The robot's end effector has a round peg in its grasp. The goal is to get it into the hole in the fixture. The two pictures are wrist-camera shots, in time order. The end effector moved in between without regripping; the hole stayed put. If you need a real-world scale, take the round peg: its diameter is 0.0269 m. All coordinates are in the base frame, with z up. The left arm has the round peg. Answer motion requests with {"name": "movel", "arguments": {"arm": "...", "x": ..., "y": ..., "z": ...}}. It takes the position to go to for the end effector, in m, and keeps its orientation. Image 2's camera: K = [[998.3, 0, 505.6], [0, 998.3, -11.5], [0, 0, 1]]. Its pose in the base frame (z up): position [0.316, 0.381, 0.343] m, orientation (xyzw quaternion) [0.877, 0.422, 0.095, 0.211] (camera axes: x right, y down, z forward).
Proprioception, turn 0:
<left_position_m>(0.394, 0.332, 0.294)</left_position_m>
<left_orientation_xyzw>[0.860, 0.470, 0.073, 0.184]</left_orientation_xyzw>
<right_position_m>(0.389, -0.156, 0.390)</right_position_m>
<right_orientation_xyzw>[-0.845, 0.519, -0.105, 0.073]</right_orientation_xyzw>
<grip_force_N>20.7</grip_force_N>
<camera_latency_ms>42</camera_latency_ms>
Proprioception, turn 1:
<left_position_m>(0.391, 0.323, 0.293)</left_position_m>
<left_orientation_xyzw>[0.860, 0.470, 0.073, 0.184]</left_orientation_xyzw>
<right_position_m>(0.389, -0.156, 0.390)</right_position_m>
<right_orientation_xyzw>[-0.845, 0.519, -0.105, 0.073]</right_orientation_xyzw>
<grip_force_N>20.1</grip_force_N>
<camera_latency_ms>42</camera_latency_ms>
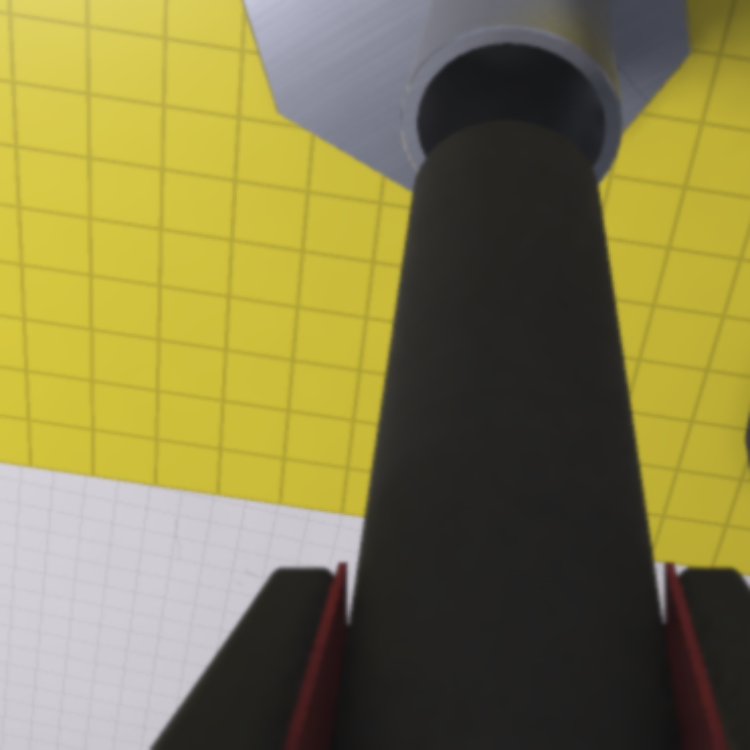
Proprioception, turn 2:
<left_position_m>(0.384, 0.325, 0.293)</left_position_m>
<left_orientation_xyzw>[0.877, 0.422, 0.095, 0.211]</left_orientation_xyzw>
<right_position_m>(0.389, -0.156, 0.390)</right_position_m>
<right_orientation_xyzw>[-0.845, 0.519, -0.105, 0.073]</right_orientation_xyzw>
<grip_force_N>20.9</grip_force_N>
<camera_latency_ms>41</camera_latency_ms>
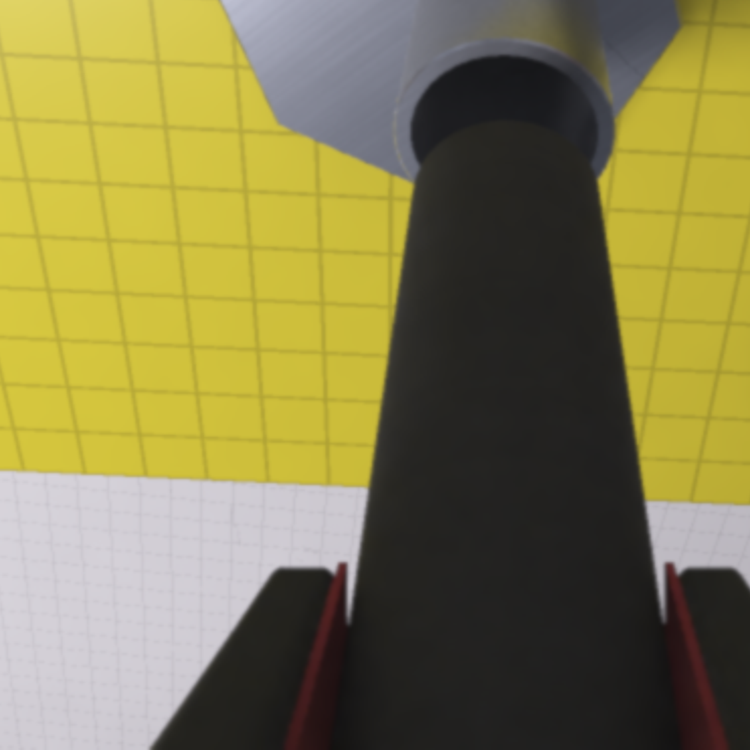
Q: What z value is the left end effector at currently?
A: 0.293
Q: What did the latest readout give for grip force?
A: 20.9 N
